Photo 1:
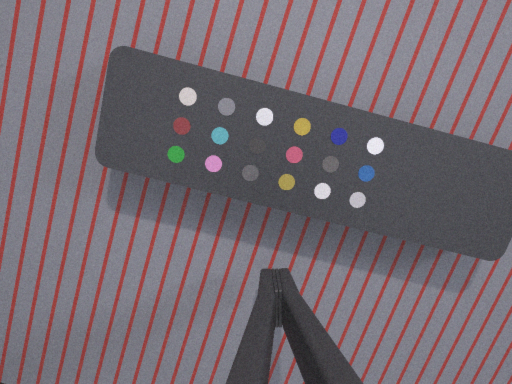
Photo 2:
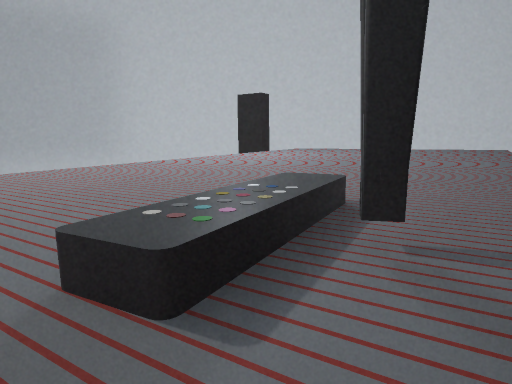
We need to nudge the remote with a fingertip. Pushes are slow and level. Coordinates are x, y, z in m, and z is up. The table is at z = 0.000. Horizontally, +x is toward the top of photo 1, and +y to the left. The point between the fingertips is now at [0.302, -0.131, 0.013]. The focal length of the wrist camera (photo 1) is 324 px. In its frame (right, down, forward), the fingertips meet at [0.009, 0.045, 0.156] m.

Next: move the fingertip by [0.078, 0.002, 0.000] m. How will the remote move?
It slides, and turns clockwise by about 25° (seen from above).
